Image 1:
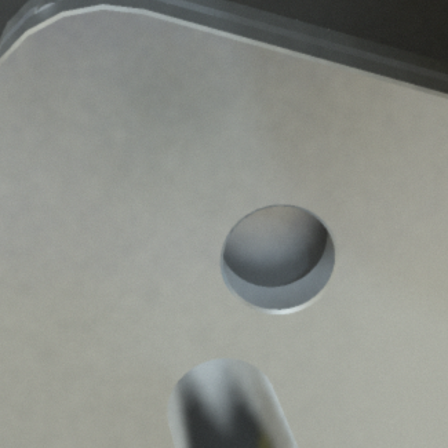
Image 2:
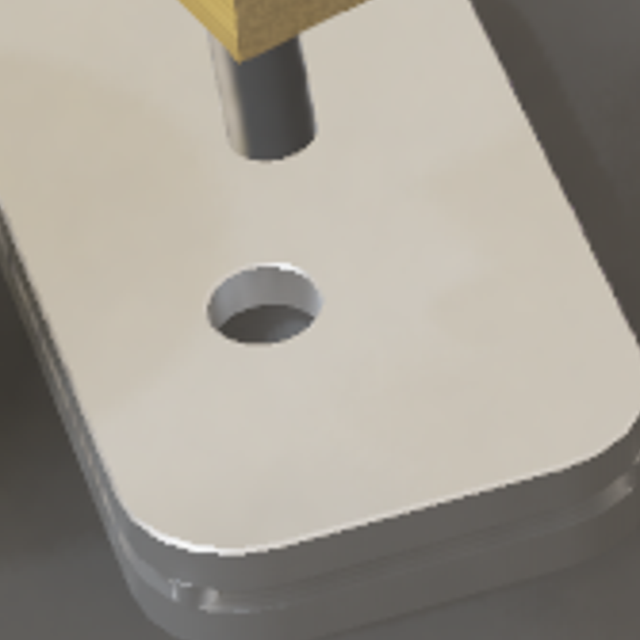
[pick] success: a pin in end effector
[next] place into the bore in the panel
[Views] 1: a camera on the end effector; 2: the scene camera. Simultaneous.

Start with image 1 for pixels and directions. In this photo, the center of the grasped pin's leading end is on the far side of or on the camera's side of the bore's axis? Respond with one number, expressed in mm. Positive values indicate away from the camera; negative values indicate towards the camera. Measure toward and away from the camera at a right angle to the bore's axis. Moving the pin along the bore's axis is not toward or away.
-2.8
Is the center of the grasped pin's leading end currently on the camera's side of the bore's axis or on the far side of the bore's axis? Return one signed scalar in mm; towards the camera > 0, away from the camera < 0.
2.8
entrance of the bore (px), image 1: (279,260)
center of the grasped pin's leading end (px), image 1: (221,408)
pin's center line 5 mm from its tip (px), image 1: (232,439)
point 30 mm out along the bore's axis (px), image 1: (321,406)
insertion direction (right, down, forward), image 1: [-0.04, -0.29, 0.96]
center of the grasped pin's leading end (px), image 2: (272,132)
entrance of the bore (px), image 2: (263,303)
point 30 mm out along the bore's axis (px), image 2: (236,95)
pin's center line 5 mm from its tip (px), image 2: (265,94)
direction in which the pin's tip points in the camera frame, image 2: [0.05, 0.75, 0.66]
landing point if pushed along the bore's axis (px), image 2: (300,352)
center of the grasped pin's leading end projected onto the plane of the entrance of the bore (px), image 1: (197,252)
